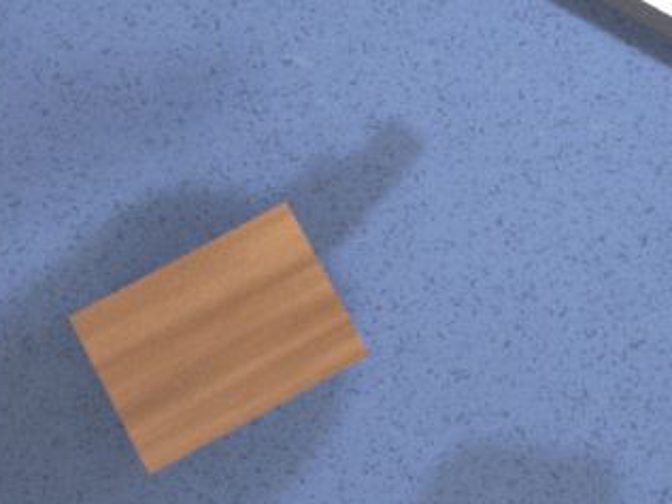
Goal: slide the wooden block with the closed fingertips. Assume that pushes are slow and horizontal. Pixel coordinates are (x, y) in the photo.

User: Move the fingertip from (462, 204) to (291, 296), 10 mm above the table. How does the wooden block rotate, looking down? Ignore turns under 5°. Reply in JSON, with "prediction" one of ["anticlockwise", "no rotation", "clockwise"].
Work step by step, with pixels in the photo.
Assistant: In the photo, it goes mostly left.
The center of mass is at (221, 333).
The push's line passes through the center of mass.
Pushing left, through the center of mass, slides it with almost no turn.
Answer: {"prediction": "no rotation"}
